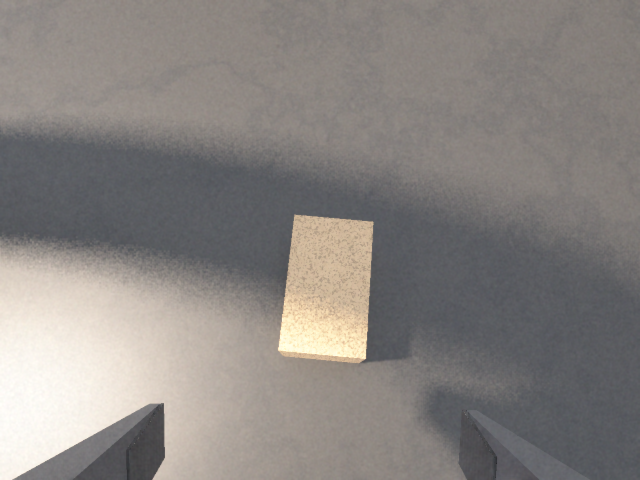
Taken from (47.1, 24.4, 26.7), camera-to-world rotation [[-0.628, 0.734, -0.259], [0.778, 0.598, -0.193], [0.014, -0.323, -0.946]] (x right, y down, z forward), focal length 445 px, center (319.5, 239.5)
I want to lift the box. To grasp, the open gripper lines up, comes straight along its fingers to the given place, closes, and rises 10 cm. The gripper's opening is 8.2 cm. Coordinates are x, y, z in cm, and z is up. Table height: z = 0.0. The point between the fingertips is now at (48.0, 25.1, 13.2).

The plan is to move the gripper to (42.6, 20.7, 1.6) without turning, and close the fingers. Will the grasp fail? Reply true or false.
false

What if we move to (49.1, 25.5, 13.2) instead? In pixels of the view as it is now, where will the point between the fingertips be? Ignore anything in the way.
(299, 479)

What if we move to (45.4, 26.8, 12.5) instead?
(410, 396)

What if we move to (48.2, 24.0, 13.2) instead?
(277, 412)

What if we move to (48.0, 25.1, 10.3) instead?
(312, 425)
